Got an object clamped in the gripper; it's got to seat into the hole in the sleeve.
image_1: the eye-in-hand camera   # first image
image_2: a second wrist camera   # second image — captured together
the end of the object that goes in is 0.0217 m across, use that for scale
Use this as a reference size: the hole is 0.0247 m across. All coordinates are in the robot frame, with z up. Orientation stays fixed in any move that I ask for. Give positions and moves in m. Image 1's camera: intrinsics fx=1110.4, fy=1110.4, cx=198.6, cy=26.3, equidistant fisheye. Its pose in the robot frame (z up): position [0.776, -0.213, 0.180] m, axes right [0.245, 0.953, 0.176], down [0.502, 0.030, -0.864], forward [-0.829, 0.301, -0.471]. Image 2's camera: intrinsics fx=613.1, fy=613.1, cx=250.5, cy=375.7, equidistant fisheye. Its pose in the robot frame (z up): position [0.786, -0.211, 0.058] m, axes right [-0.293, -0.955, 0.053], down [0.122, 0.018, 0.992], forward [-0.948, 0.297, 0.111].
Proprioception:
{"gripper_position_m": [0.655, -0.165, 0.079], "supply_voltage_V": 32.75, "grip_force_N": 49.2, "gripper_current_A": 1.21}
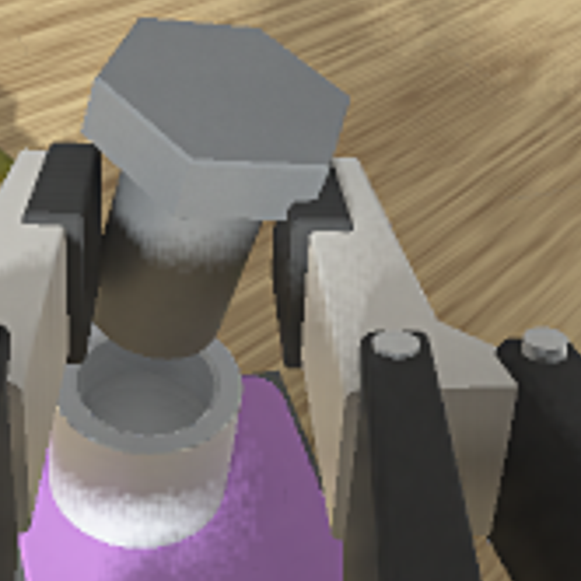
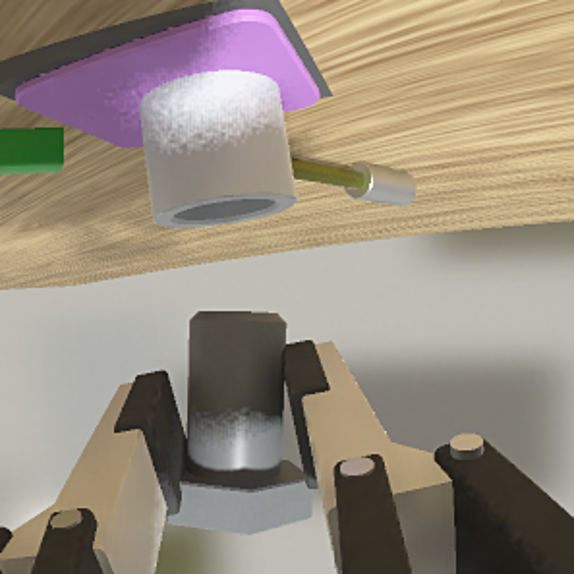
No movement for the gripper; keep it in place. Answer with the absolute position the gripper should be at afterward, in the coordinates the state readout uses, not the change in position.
[0.655, -0.165, 0.079]

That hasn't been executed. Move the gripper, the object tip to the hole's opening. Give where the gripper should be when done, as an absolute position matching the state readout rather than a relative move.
[0.647, -0.160, 0.055]
